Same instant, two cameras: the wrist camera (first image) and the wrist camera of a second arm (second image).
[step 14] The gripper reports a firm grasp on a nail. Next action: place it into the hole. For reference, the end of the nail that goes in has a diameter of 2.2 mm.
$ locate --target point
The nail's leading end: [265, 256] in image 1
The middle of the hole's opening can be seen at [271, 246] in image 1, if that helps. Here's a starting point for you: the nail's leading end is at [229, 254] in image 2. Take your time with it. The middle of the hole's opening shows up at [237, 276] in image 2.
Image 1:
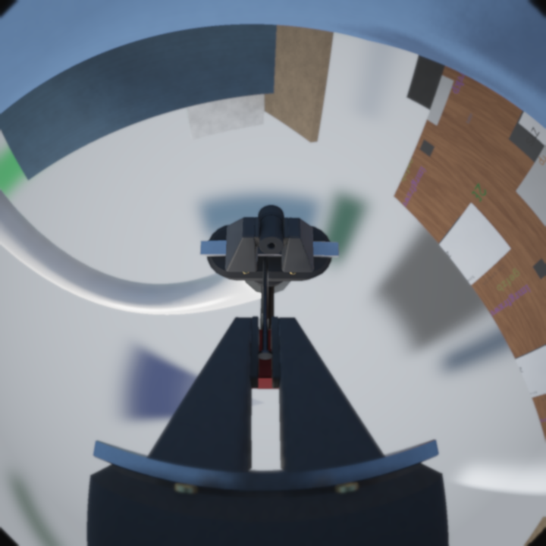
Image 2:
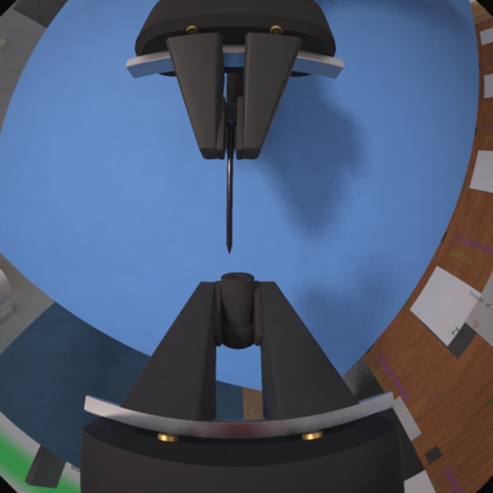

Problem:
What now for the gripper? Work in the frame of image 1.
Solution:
Tilt the nail's tail end 4° away from the camera, pivoting on its tip. Move the nail 2.9 mm right. Then slide it straight in.
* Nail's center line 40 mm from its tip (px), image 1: [265, 330]
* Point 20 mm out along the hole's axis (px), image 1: [271, 276]
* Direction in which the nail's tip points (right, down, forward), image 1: [-0.02, -0.69, 0.72]
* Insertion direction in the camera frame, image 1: [-0.02, -0.74, 0.67]
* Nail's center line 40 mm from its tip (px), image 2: [230, 147]
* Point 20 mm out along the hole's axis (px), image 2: [237, 221]
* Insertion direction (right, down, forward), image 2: [-0.01, 0.99, 0.14]
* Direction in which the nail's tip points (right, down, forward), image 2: [-0.01, 1.00, 0.07]
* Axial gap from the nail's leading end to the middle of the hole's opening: 8.1 mm
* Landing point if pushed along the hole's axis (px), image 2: [229, 275]
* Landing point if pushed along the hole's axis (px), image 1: [265, 245]
